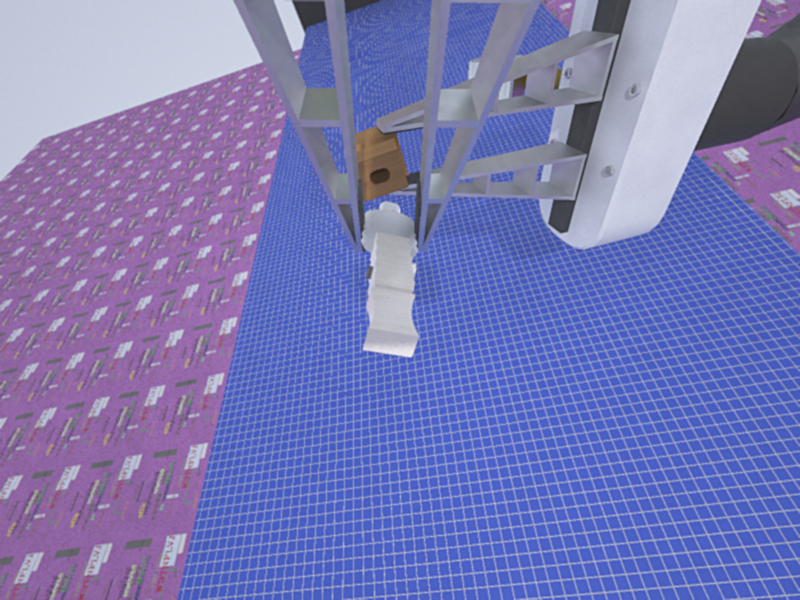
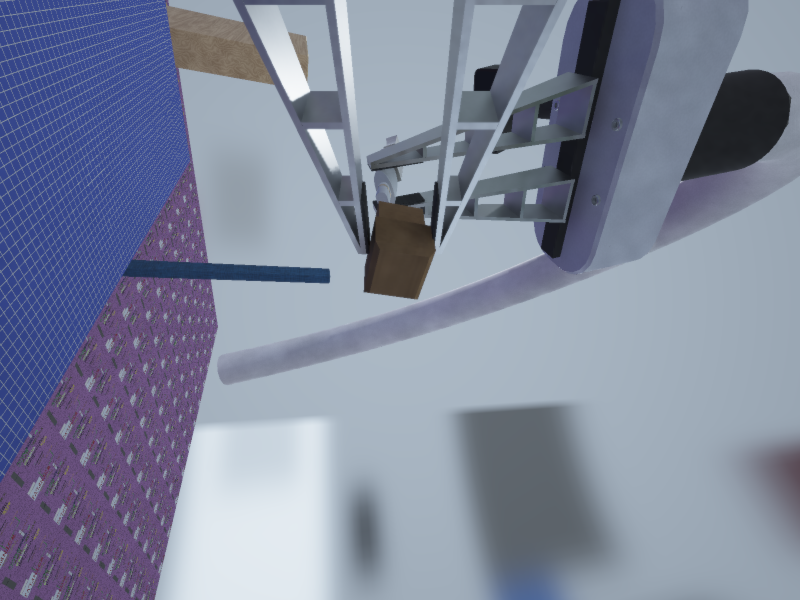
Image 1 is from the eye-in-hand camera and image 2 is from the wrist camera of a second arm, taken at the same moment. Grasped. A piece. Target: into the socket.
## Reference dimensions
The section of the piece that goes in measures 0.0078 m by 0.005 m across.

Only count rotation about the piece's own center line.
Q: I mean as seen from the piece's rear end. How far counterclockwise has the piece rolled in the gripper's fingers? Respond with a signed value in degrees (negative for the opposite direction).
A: -13
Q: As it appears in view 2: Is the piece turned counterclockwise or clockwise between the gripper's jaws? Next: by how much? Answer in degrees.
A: counterclockwise, 13°
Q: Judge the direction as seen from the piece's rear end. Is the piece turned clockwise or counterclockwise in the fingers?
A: clockwise
